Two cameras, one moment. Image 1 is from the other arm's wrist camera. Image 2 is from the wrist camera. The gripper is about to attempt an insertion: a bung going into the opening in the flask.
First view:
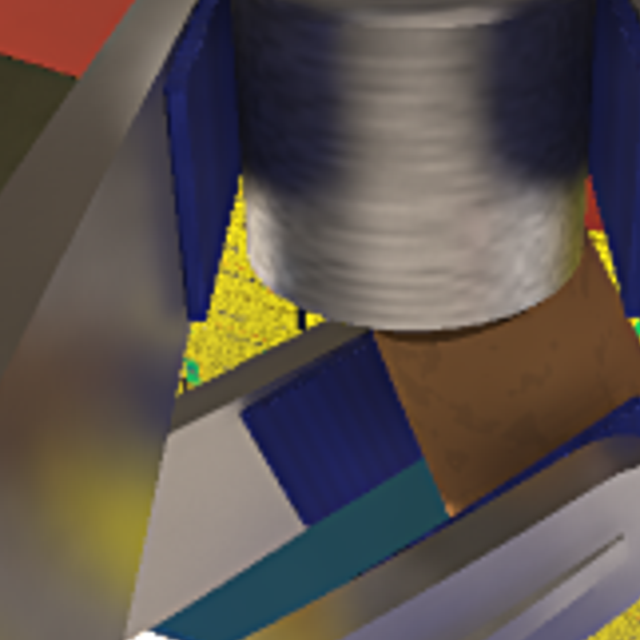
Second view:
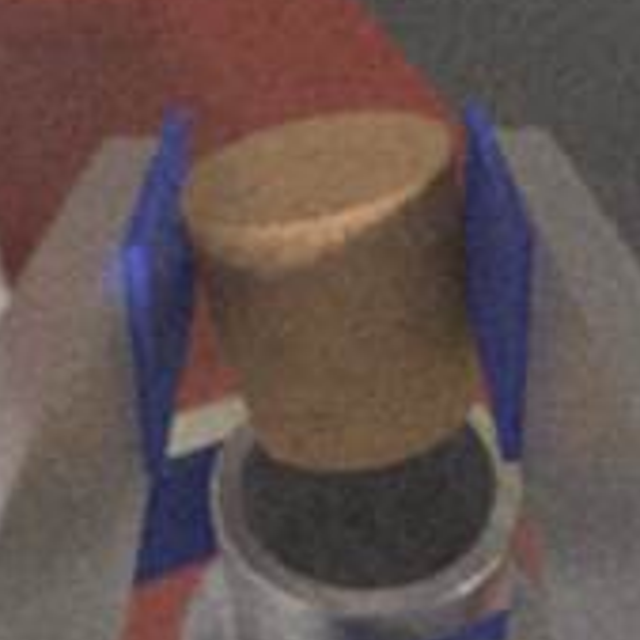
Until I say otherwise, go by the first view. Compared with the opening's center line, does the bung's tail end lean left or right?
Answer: Right
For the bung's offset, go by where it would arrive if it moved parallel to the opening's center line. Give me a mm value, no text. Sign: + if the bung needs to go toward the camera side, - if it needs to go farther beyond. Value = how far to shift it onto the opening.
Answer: 2.9
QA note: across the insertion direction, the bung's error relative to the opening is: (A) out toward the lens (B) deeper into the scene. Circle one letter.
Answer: B
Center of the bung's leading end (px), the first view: (474, 267)
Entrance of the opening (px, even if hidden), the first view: (414, 242)
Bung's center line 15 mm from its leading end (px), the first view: (528, 388)
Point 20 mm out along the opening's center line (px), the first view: (415, 420)
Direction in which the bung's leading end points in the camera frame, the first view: [-0.39, -0.86, -0.32]
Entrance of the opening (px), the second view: (368, 481)
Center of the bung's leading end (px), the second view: (365, 402)
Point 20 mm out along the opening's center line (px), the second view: (367, 341)
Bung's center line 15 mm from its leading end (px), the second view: (334, 263)
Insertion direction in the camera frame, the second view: [0.05, 0.73, 0.68]
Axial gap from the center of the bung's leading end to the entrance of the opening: 4.4 mm
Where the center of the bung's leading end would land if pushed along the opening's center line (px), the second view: (365, 430)
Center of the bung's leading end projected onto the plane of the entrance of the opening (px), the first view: (475, 227)
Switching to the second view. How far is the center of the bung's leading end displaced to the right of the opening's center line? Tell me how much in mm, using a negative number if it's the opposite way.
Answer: -0.3
